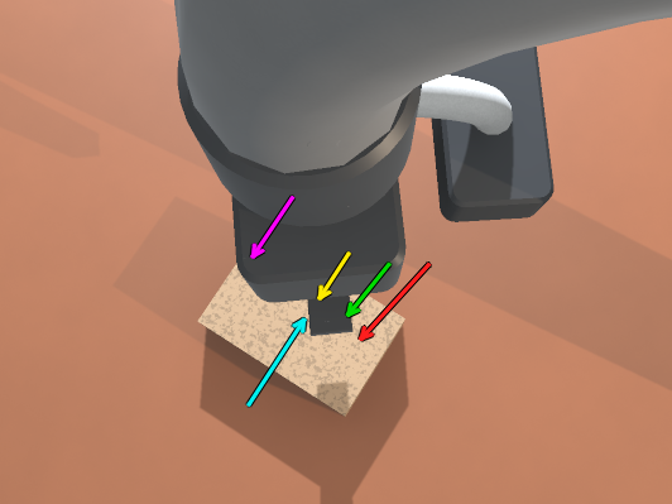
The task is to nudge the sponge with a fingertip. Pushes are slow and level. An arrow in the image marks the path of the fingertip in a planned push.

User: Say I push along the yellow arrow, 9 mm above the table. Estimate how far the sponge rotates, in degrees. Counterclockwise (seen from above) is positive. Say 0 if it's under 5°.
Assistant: 0
